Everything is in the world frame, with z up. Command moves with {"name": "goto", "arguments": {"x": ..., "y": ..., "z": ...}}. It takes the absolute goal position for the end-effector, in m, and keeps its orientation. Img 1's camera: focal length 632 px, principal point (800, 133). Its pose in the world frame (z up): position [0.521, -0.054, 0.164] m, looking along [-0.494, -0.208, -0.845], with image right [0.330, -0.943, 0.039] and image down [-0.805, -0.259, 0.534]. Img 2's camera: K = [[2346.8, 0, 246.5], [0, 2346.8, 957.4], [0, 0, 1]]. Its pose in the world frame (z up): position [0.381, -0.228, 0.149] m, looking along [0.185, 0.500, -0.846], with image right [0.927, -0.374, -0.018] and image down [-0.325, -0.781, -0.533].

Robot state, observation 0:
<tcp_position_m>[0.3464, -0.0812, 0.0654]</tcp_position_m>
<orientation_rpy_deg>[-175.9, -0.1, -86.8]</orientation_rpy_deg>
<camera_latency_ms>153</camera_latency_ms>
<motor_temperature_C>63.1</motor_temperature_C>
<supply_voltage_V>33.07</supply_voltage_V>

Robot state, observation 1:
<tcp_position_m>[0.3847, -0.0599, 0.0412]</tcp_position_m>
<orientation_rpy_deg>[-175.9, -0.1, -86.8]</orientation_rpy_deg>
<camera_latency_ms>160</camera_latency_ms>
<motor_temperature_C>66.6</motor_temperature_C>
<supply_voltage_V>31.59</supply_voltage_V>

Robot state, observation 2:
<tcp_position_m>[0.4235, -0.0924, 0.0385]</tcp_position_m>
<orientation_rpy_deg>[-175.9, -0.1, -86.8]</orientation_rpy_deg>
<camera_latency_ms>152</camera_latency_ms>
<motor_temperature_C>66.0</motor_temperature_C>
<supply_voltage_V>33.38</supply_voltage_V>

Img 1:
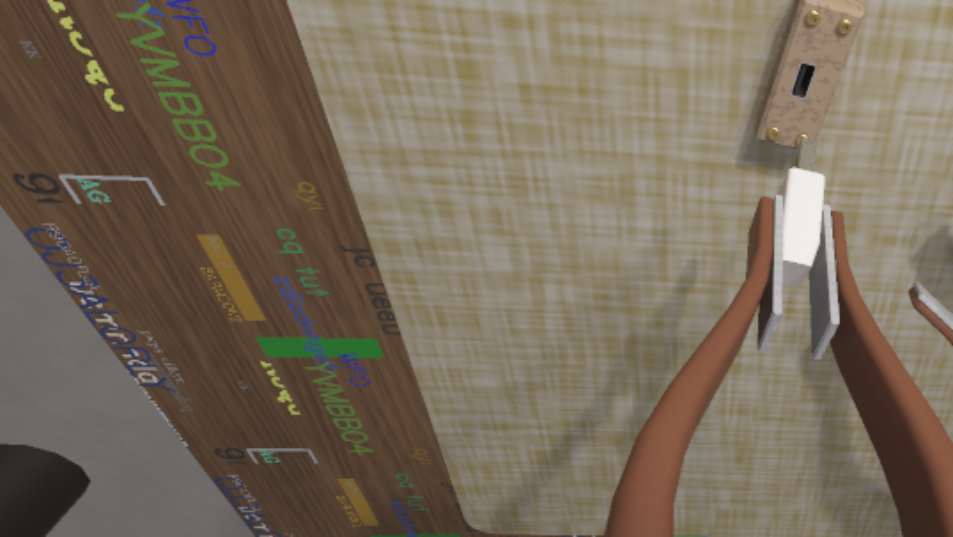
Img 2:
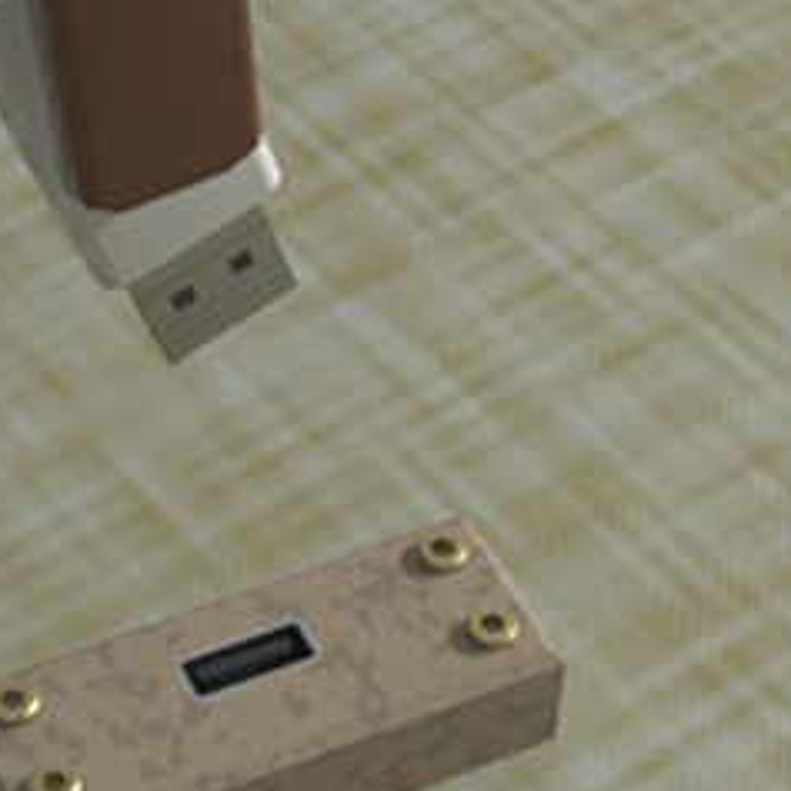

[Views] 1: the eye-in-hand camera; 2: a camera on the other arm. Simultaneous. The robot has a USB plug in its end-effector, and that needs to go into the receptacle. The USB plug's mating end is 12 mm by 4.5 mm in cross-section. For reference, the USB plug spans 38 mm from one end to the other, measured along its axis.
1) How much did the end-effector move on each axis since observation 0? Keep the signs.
[0.0771, -0.0112, -0.0269]
